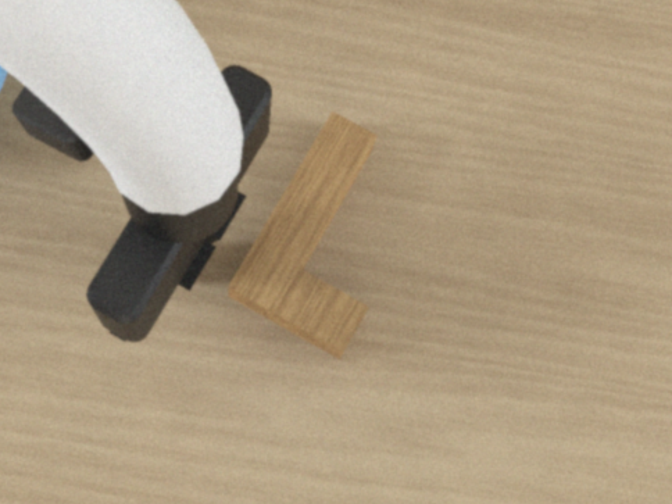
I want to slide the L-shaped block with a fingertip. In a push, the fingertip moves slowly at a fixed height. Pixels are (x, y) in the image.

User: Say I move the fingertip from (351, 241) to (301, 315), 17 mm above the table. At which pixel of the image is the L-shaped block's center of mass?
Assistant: (307, 242)

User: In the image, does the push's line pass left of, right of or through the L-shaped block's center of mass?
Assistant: Right of it

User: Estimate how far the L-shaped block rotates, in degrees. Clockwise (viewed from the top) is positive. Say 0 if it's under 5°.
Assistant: 15
